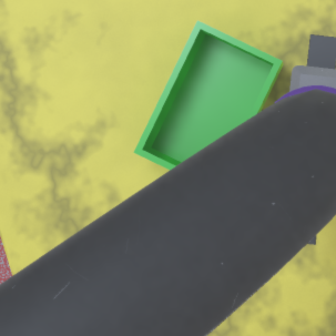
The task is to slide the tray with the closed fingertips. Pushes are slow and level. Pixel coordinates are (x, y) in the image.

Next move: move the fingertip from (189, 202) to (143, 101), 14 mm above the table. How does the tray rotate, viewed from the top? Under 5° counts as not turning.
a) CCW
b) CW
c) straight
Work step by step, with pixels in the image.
In the image, it goes mostly up.
The center of mass is at (211, 107).
The push's line passes left of the center of mass.
Pushing up, left of the center of mass, turns it clockwise.
Answer: b
